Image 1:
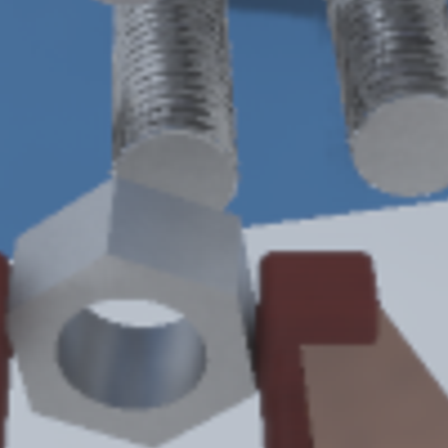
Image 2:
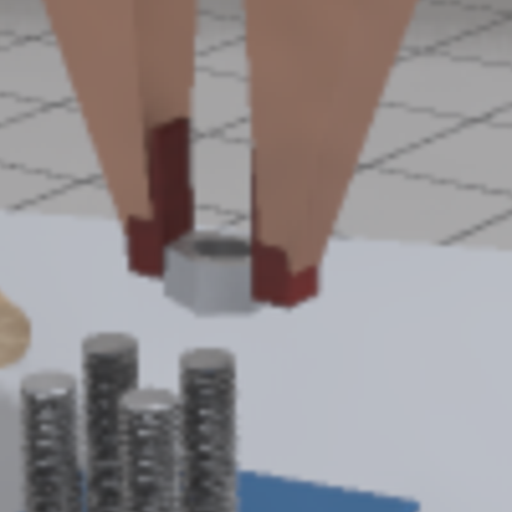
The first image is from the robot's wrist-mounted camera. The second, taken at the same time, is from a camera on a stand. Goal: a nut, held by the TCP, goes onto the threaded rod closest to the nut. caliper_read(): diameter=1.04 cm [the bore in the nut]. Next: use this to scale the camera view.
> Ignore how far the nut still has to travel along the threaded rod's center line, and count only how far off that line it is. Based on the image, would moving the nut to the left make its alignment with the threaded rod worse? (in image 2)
No
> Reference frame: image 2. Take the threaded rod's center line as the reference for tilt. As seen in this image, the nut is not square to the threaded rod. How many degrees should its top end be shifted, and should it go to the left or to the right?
4 degrees, to the left
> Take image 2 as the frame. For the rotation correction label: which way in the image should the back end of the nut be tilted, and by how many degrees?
Left, 4°
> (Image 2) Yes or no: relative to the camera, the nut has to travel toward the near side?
No
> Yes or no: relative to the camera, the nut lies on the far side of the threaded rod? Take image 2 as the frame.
No
